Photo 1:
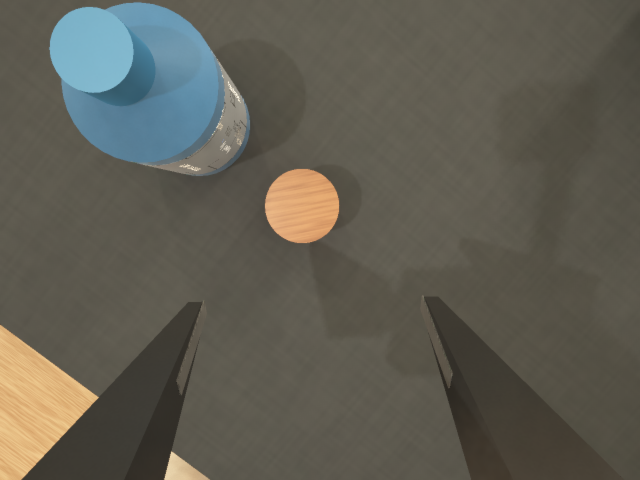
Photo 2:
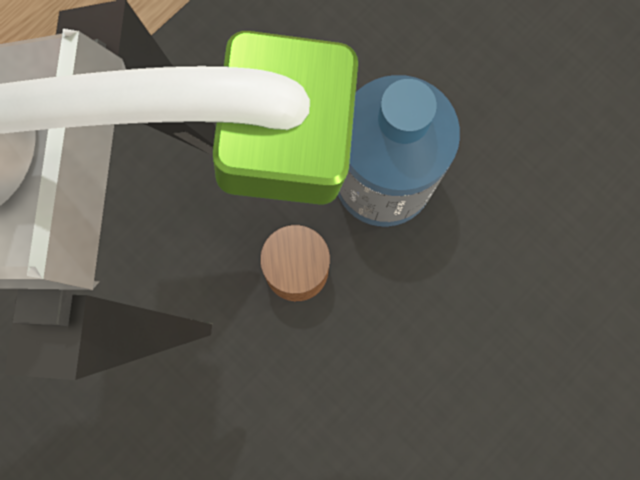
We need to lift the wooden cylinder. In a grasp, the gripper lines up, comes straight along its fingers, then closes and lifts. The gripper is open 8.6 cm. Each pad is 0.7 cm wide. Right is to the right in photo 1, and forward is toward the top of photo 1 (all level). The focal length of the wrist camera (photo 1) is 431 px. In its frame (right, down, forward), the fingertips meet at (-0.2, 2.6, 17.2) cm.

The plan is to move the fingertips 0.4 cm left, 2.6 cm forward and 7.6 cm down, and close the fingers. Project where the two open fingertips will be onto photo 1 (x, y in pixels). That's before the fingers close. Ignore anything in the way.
(231, 229) and (381, 226)

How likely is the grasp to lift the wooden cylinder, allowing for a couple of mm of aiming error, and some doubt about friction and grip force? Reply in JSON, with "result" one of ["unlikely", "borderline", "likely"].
{"result": "unlikely"}

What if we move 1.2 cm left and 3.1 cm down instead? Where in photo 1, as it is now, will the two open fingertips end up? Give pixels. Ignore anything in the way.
(197, 290) and (379, 286)

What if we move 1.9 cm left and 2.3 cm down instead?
(175, 294) and (365, 290)

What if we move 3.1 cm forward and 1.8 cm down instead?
(214, 227) and (411, 223)

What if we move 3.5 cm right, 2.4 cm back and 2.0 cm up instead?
(290, 385) and (527, 379)

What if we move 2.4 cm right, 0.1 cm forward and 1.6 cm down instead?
(269, 295) and (465, 290)

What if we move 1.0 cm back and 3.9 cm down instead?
(225, 308) and (400, 304)

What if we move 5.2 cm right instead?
(336, 306) and (549, 301)

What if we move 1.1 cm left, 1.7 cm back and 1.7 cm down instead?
(191, 336) and (385, 331)
